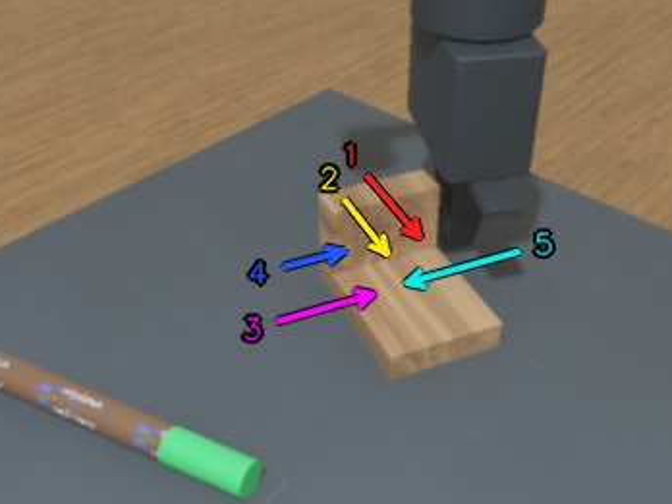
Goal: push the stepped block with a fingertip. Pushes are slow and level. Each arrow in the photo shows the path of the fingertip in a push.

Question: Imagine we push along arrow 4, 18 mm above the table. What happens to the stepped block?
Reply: It slides, and turns clockwise by about 15° (seen from above).

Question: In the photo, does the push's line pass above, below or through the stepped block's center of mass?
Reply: Above it

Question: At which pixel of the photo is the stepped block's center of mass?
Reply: [396, 269]

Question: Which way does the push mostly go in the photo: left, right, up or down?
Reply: right

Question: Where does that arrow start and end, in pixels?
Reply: From [284, 266] to [343, 251]
